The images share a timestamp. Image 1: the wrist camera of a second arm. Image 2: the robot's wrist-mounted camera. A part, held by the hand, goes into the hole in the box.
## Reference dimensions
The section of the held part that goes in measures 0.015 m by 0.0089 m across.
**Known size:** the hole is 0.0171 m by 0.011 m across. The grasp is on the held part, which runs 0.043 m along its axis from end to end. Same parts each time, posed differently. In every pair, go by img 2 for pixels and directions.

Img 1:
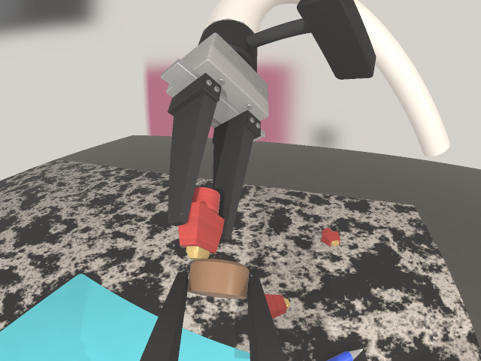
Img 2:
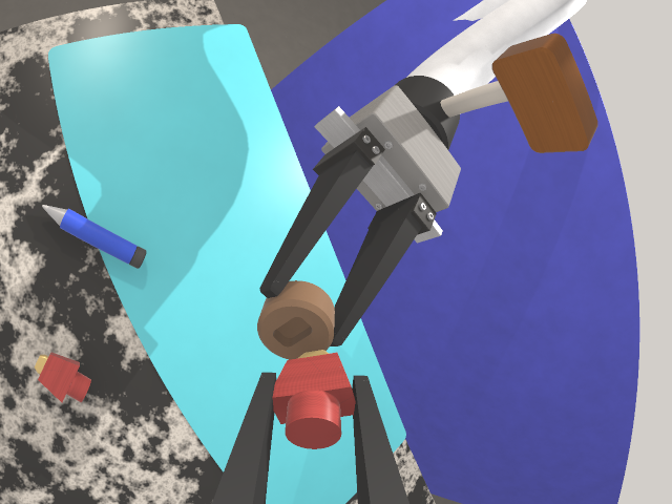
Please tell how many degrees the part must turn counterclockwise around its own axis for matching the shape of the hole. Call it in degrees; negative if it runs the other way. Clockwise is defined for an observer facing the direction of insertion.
27
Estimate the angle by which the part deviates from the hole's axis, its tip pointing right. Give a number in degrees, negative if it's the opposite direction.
-3
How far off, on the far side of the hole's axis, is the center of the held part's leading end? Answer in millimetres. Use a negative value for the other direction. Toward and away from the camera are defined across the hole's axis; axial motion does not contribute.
10.4
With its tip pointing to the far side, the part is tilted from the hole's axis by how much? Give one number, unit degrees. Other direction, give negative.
0
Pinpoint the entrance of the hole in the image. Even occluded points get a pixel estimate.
(292, 332)
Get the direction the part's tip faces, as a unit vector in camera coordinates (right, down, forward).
[-0.03, -0.42, 0.91]

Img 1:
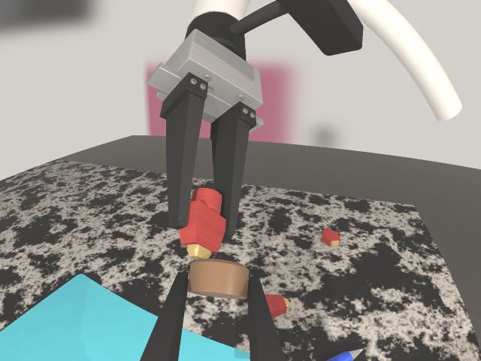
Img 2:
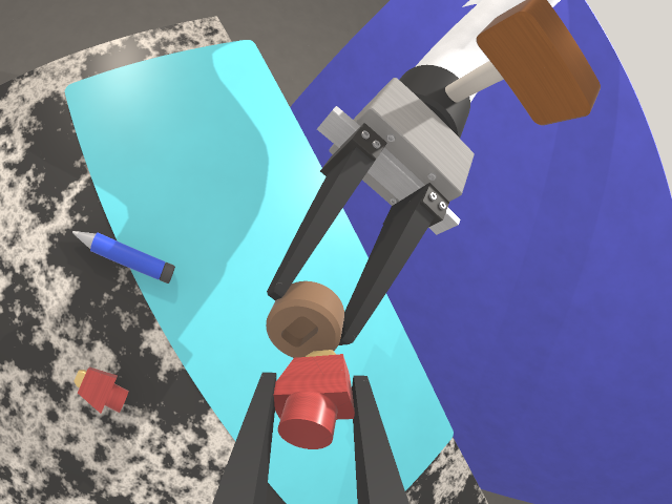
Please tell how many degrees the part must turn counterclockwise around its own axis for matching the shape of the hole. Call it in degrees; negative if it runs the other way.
33
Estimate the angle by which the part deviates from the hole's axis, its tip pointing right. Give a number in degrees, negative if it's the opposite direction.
0
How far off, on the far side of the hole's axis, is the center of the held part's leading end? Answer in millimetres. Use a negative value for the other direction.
7.5
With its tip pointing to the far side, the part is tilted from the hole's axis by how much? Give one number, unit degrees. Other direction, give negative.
-3
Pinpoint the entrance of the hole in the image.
(299, 332)
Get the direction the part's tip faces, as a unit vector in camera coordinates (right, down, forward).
[0.13, -0.45, 0.88]
